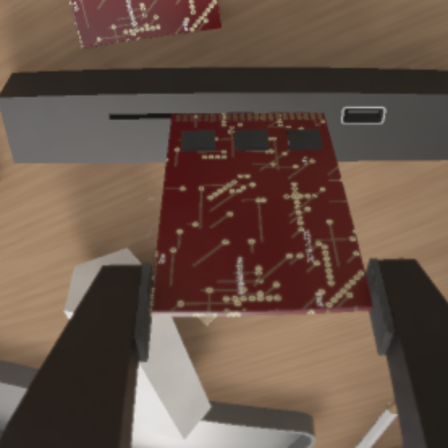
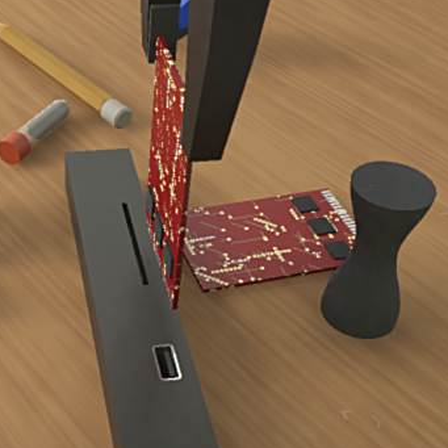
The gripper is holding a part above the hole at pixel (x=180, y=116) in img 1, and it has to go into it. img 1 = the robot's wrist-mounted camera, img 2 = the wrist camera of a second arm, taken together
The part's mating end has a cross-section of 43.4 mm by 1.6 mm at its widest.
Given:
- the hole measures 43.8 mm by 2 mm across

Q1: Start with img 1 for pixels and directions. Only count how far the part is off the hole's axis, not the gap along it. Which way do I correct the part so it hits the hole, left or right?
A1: left

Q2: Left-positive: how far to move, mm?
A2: 19.6 mm

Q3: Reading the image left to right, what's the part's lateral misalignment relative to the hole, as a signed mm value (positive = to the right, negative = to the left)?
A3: +19.6 mm

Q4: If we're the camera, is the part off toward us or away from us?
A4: toward us

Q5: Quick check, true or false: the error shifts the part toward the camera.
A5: True
